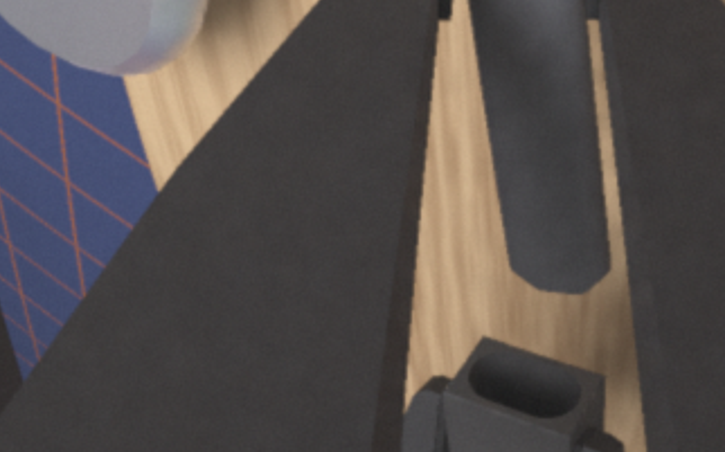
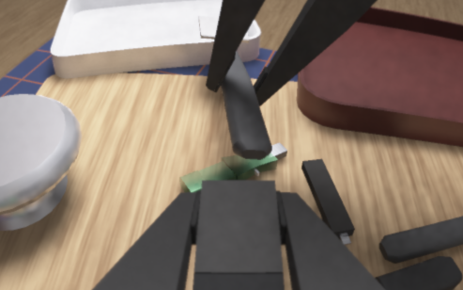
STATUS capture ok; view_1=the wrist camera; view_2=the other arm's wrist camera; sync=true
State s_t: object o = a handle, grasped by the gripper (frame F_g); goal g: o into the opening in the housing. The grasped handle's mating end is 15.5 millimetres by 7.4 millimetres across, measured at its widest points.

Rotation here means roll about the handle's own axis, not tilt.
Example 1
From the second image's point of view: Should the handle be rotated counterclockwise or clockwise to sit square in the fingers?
Clockwise
